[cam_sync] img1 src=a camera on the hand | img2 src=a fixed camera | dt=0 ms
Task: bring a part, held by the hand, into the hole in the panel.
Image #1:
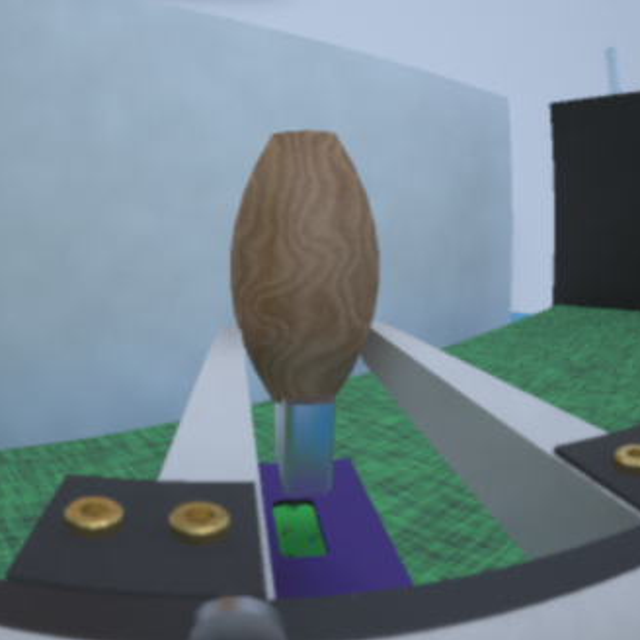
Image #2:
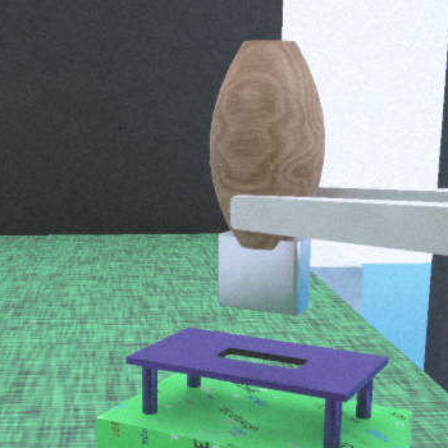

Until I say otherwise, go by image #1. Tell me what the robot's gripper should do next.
It's lined up and straight, so push it straight in.
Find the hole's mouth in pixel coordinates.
(298, 525)
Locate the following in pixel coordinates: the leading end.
(300, 469)
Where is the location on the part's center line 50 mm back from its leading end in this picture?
(304, 269)
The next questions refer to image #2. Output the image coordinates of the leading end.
(262, 307)
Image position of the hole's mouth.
(261, 357)
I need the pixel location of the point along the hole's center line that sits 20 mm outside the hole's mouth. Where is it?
(263, 297)
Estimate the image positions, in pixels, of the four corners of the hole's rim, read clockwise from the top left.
(214, 356), (229, 347), (310, 359), (296, 369)
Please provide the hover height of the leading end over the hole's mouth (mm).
17 mm
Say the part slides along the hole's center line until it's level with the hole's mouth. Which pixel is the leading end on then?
(261, 357)
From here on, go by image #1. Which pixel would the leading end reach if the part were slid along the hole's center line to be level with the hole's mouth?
(298, 525)
